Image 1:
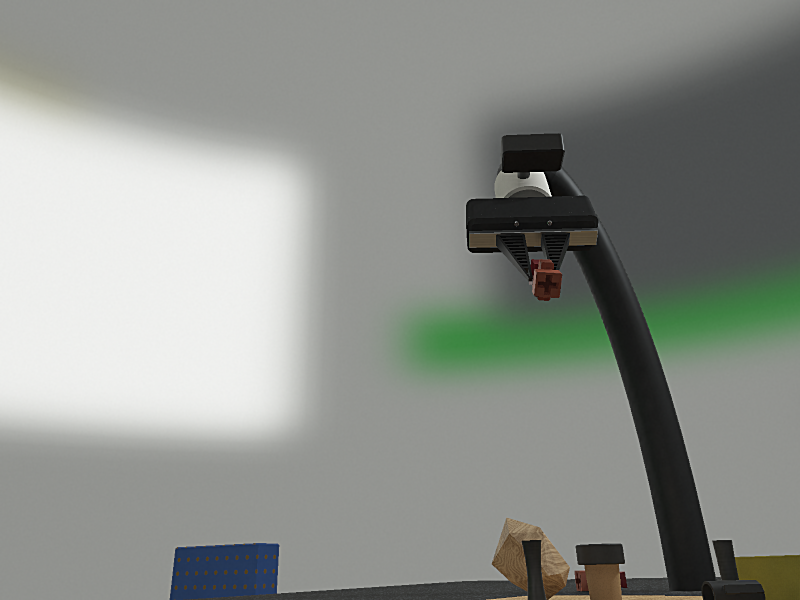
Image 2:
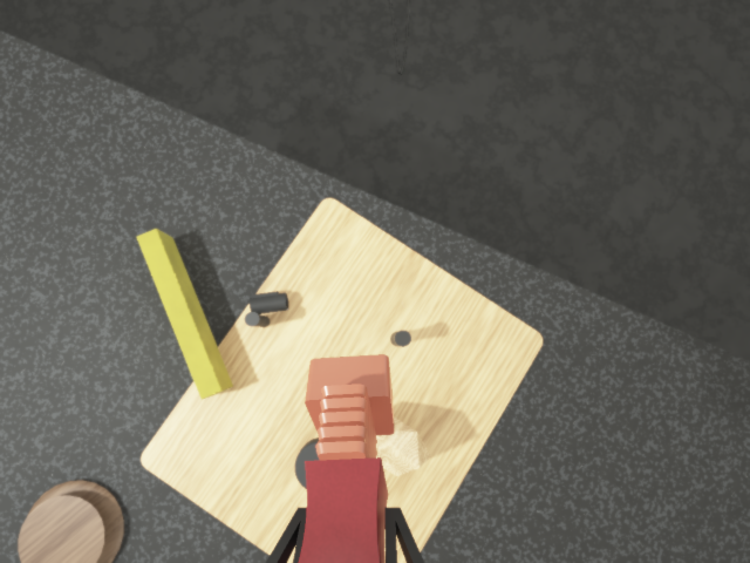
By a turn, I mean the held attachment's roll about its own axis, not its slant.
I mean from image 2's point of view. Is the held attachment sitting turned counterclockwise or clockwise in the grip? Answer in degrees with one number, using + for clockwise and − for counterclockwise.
-5
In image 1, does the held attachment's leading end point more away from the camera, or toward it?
toward
